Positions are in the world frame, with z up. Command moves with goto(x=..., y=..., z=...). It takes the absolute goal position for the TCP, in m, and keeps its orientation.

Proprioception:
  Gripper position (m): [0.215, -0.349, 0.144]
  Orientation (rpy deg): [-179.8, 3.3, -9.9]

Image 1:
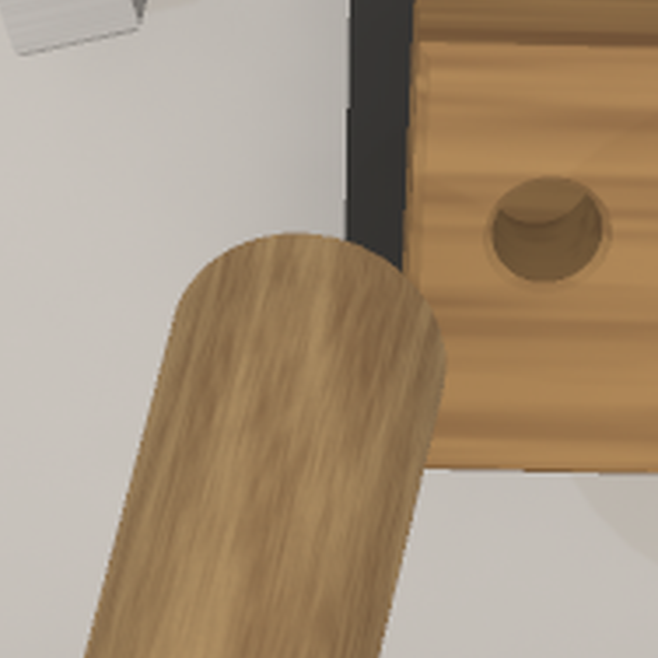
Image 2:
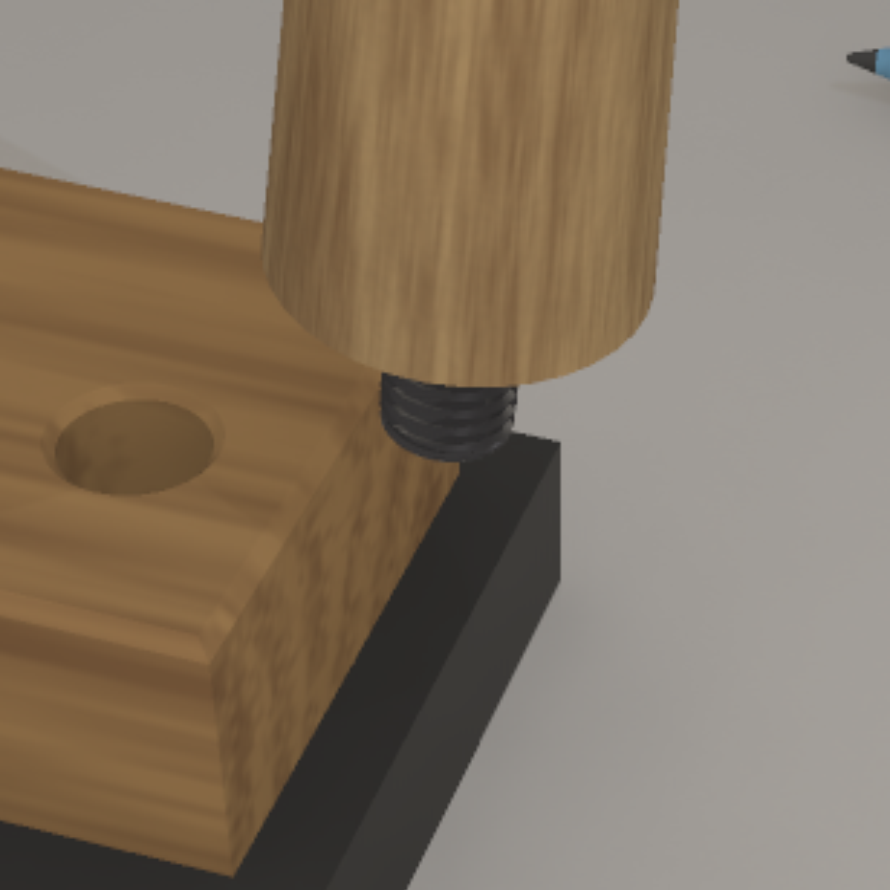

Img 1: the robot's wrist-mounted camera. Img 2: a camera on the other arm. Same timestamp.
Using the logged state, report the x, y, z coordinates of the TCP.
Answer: [0.215, -0.349, 0.144]
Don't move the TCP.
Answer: goto(x=0.215, y=-0.349, z=0.144)
